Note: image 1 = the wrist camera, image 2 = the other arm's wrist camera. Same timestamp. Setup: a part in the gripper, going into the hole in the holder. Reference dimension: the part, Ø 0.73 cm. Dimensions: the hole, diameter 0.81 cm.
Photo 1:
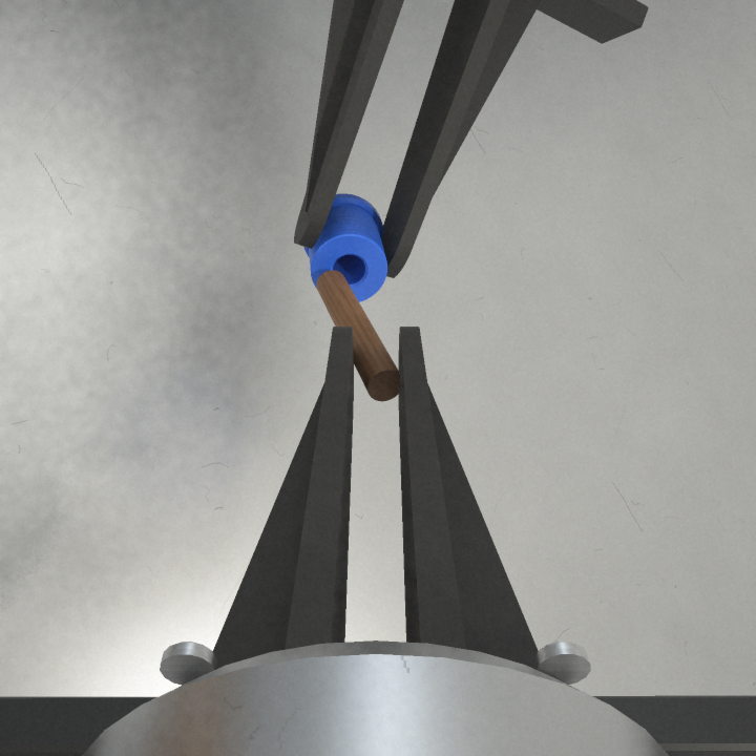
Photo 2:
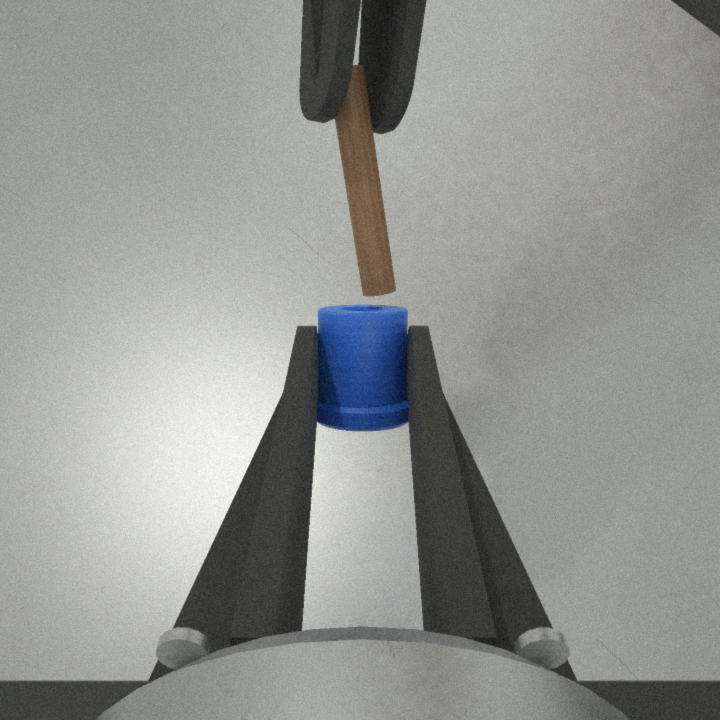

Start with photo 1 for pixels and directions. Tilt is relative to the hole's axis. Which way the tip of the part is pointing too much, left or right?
It points too much to the left.

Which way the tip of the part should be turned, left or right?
It should be turned to the right.

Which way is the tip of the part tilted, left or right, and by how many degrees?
Left, 10 degrees

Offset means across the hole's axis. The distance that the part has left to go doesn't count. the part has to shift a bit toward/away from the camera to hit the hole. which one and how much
toward, 1 mm

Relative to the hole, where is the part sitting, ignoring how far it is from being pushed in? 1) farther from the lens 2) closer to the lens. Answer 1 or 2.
1

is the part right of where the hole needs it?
no

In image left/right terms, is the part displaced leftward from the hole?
Yes
